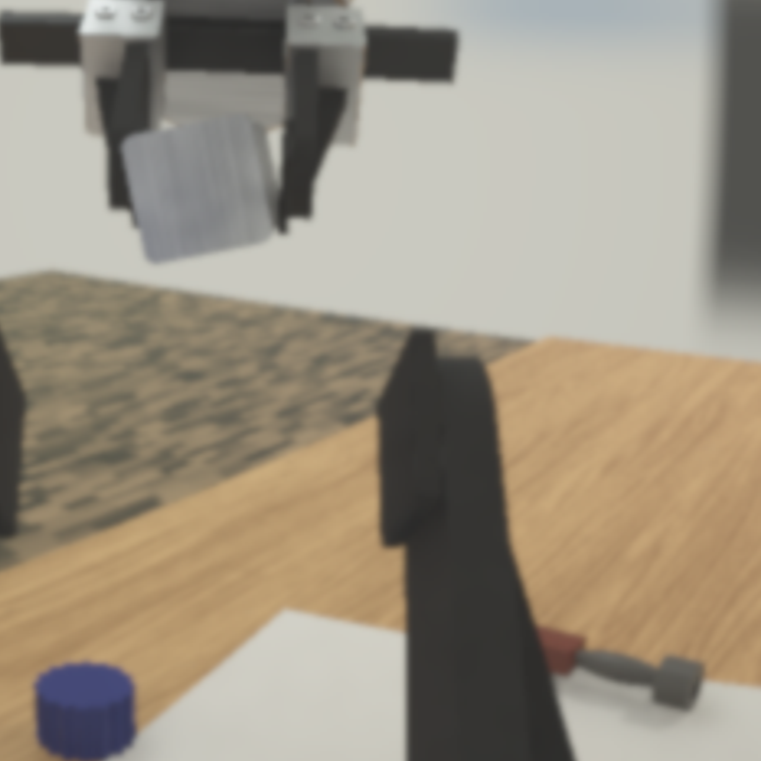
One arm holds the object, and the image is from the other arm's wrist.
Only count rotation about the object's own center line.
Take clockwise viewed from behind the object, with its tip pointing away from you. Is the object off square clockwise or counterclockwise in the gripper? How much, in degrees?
clockwise, 14°

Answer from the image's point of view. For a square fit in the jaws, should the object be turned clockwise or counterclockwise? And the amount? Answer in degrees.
clockwise, 14°

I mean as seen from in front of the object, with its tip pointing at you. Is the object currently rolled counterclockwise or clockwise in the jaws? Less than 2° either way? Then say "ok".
counterclockwise
